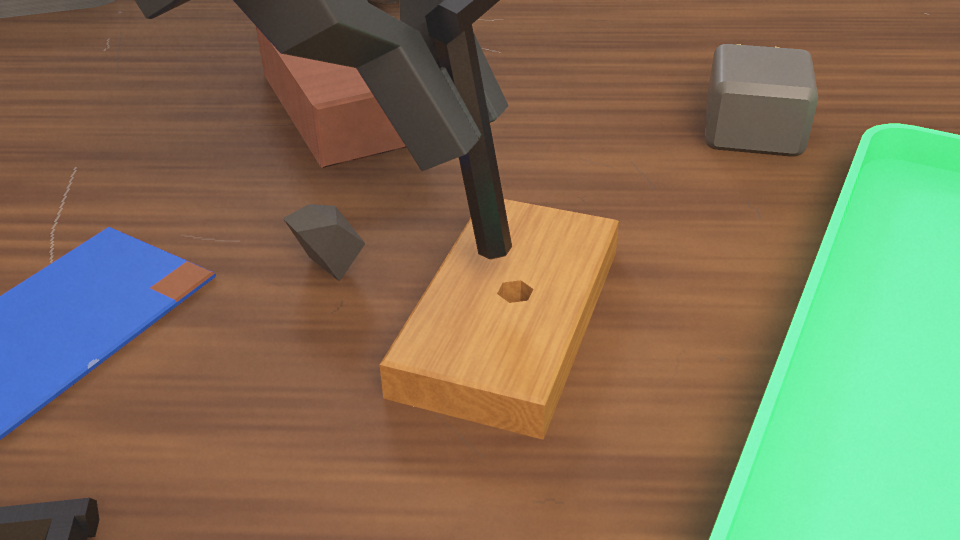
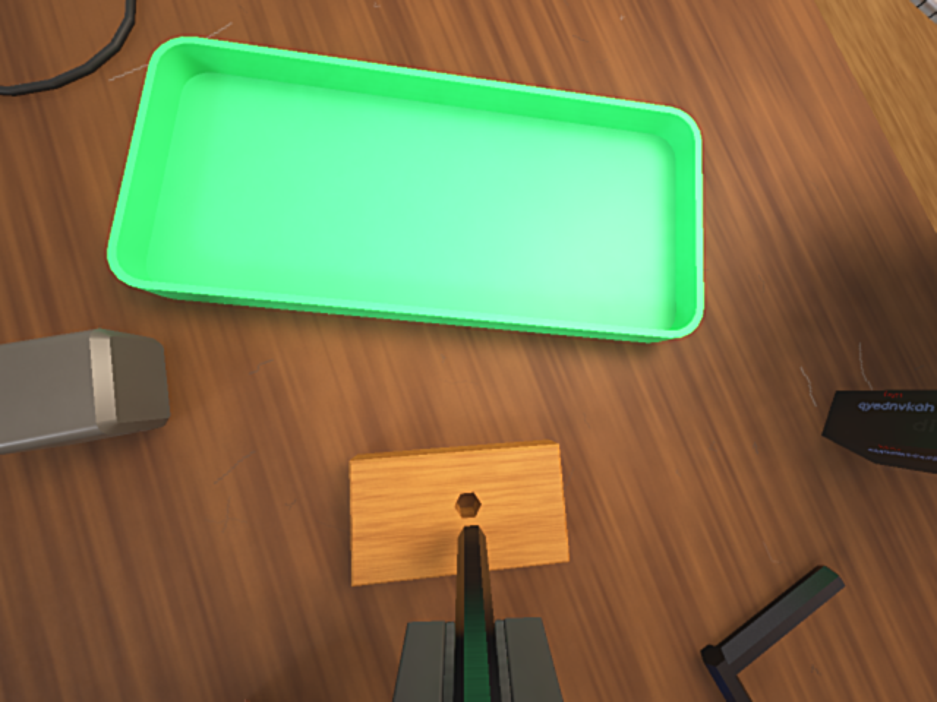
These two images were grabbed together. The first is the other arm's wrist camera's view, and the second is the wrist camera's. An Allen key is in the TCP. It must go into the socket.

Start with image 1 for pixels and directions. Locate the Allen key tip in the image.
[495, 252]
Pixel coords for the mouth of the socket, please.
[515, 291]
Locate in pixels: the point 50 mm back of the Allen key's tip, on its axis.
[455, 41]
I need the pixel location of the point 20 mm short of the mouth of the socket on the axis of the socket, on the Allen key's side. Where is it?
[516, 222]
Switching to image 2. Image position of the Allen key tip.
[471, 535]
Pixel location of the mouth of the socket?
[467, 505]
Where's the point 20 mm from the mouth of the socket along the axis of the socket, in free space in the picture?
[474, 531]
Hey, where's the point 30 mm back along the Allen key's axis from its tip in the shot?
[475, 634]
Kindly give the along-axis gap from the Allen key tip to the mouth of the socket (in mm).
10.5 mm
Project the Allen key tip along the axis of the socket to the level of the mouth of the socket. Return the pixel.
[468, 521]
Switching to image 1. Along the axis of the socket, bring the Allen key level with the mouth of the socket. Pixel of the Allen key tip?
[495, 287]
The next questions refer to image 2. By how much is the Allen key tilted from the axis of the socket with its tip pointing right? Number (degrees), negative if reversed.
7
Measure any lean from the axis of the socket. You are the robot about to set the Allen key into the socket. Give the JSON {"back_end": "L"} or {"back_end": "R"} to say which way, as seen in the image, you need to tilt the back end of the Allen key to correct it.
{"back_end": "R"}
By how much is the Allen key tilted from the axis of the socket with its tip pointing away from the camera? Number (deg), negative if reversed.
-11
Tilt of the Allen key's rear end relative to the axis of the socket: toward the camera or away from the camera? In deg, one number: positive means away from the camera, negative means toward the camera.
11
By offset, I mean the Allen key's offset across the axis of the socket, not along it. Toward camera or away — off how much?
4.8 mm away from the camera.
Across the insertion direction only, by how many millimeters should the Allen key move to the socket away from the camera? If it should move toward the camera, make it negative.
-4.8 mm
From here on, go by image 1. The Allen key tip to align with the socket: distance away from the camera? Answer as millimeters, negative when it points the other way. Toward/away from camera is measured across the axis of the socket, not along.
-1.6
